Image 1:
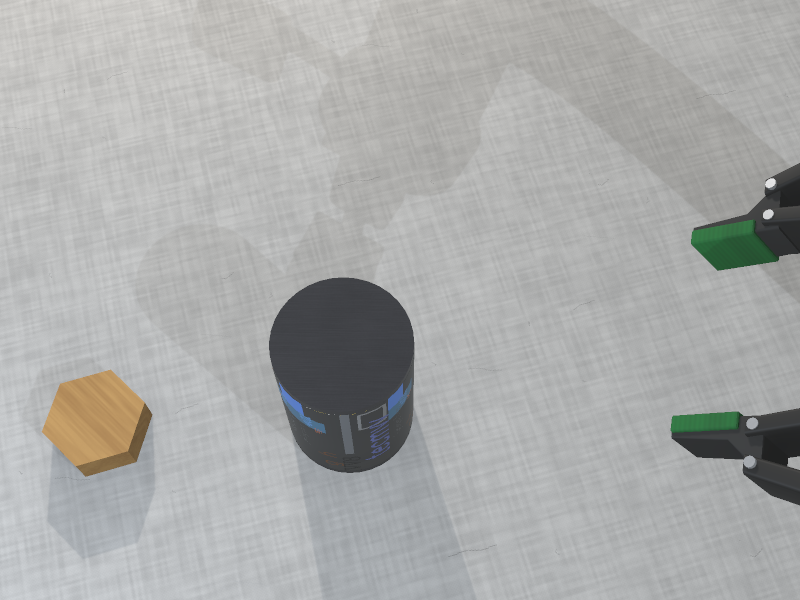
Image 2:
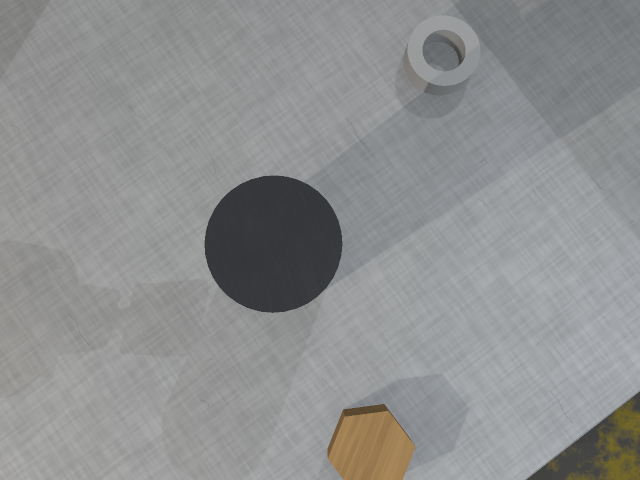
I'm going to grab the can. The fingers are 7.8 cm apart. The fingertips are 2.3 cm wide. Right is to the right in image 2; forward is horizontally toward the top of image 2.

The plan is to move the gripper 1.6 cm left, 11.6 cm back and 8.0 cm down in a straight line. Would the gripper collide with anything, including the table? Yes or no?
No
